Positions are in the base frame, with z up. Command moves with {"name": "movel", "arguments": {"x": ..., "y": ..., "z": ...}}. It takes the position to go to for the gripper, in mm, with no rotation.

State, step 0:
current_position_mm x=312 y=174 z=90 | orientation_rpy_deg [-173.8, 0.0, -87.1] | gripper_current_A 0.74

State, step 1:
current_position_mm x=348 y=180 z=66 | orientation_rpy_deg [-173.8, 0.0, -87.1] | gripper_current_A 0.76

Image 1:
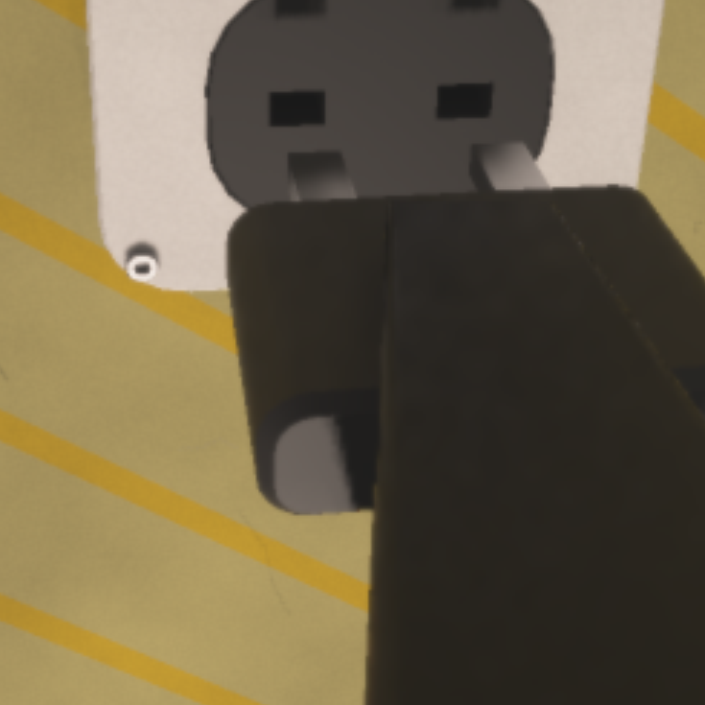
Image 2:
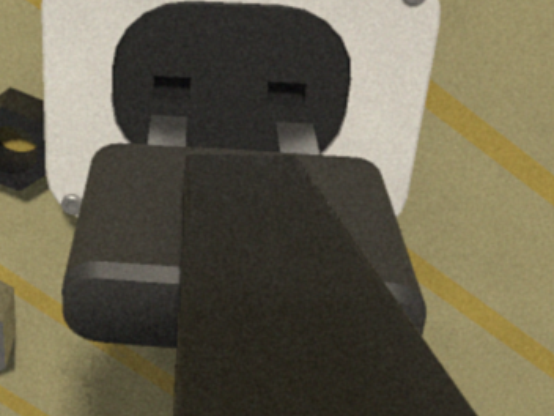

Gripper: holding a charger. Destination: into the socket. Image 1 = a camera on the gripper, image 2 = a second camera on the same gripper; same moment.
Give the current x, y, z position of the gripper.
x=348 y=180 z=66

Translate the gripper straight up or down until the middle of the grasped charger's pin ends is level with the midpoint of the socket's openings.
{"name": "movel", "arguments": {"x": 348, "y": 180, "z": 51}}
